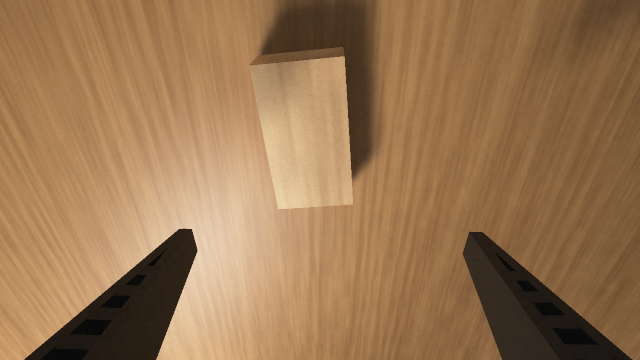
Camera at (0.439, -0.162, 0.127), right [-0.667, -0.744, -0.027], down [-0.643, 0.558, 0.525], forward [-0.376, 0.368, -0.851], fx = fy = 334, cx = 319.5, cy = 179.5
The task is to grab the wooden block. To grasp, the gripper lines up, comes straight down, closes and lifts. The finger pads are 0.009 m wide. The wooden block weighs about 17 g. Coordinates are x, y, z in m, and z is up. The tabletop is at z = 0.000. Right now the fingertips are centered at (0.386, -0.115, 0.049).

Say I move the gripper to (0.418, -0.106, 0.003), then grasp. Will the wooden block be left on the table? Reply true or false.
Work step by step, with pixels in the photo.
Open fingertips: (157, 128) and (362, 128)
Their height above the table: 0.003 m
Way in: clear.
The fingers overlap it by 0.014 m from their tips.
Width at the pads: 0.030 m
Once gripped, the pads press on it head-on.
Weight: about 17 g
Center of mass: (308, 134), 0.000 m horizontally from the middle of where it's gripped
The pads can hold that.
Answer: false

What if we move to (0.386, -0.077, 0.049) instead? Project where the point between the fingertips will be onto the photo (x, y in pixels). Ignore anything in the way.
(244, 296)

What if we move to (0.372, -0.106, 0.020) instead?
(334, 222)

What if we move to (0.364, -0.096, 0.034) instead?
(328, 272)

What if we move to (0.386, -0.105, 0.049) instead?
(303, 258)

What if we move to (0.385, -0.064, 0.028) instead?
(237, 269)

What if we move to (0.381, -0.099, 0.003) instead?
(310, 195)
